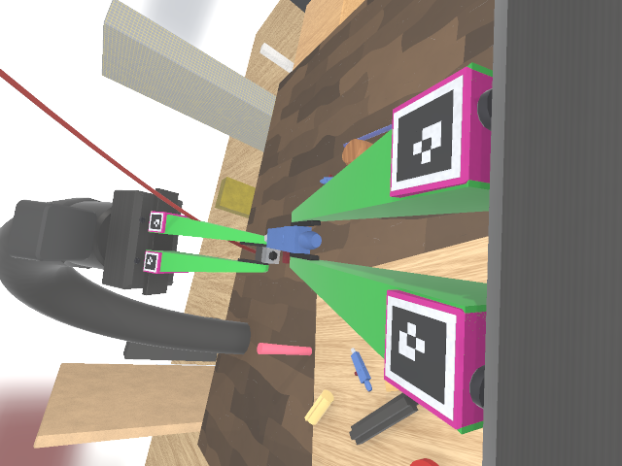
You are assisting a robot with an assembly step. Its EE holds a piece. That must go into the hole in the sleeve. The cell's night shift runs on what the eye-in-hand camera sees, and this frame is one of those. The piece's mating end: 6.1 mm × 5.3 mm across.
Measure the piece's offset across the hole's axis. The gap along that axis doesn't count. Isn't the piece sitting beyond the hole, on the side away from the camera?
No
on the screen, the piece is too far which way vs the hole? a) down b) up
b
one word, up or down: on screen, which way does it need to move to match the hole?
down
